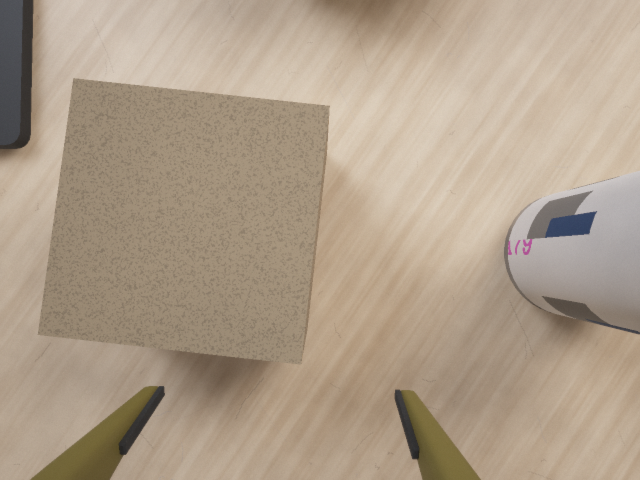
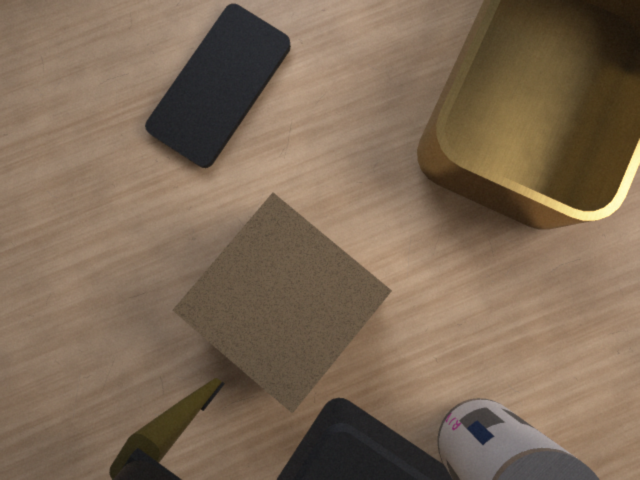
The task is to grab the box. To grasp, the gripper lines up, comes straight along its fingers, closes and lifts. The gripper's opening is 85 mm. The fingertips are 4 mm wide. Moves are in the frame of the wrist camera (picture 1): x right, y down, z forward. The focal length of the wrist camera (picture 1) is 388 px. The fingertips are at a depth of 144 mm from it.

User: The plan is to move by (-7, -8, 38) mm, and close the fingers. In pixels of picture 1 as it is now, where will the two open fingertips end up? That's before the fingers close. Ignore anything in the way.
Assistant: (181, 342) and (362, 345)

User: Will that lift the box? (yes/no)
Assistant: no

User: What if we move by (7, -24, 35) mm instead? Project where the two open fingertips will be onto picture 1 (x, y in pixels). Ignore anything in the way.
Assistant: (210, 309) and (394, 311)

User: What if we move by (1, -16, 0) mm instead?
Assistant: (168, 348) and (397, 351)

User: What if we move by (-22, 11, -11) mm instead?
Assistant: (87, 434) and (334, 438)

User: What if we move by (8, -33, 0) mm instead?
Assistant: (187, 300) and (417, 303)
